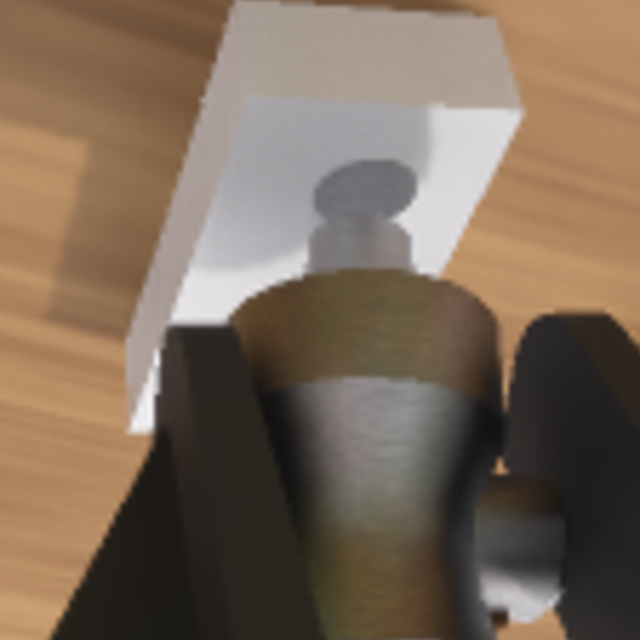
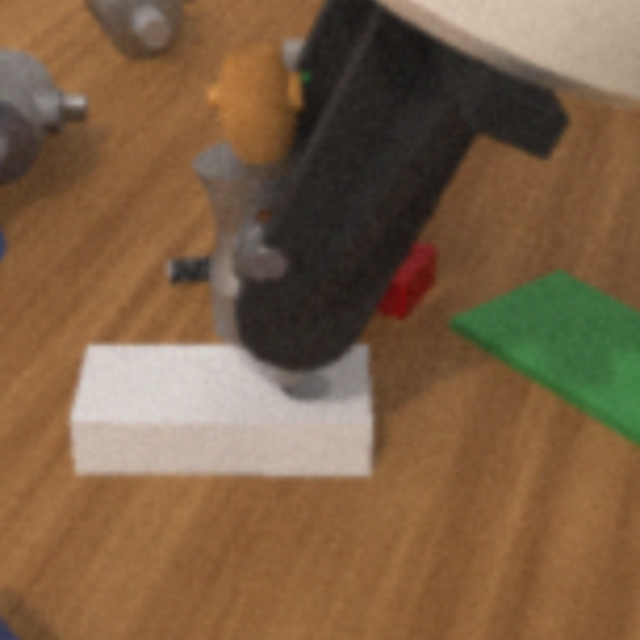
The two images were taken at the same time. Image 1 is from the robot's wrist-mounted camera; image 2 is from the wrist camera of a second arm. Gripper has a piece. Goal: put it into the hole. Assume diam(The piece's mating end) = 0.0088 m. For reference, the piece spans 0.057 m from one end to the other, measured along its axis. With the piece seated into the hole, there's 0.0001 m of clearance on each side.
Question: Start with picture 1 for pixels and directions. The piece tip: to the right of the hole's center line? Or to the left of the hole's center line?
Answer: left
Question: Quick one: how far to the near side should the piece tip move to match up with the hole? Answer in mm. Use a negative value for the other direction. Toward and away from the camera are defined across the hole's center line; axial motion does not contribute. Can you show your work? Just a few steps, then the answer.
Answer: Picture 1: tip at [359, 241], hole at [365, 193]
Picture 2: tip at [288, 373], hole at [305, 386]
Let g be the gap along the axis, d the offset away from picture 1's camera, and s the offset to the right in picture 1
s ≈ -1.2 mm
In picture 1 it looks 3.9 mm out along the axis: 0.79 g + 0.62 d = 3.9
In picture 2 it looks -3.1 mm across the axis (right is positive): -0.92 d + 0.39 s = -3.1
Solving: g = 2.7 mm, d = 2.9 mm
Answer: 2.9
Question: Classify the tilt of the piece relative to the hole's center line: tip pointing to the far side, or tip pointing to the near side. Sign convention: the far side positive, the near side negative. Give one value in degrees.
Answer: -2
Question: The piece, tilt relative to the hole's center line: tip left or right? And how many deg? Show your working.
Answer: Tip at [359, 241]
30 mm back along its center line: [354, 570]
If it were straight, that would be at [413, 556]
The difference has a component of 60.3 px left
At about 13.8 px/mm, that's 60.3 / 13.8 = 4.4 mm
Its tail end leans asin(4.4 / 30) = 8° that way, so its tip points right
Answer: 8 degrees right
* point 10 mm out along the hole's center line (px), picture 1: [383, 288]
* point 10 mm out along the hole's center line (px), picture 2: [305, 338]
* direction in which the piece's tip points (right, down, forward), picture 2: [0.12, 0.89, 0.45]
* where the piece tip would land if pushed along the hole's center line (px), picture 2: [288, 386]
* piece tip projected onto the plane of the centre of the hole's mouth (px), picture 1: [355, 216]
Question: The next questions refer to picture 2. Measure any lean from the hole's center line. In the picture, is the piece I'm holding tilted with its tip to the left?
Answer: No
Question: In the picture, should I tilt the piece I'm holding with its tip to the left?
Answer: Yes
